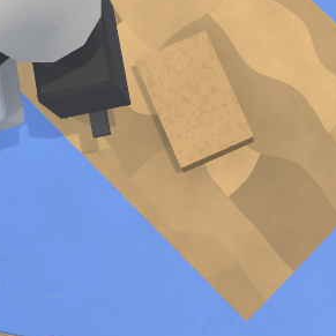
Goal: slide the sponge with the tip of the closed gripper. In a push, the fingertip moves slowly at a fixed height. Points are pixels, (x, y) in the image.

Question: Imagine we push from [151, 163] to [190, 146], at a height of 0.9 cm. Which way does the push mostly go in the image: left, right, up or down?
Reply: right

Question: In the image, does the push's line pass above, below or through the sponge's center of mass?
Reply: Below it

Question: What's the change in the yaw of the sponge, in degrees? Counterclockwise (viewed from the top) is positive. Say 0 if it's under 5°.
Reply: 17
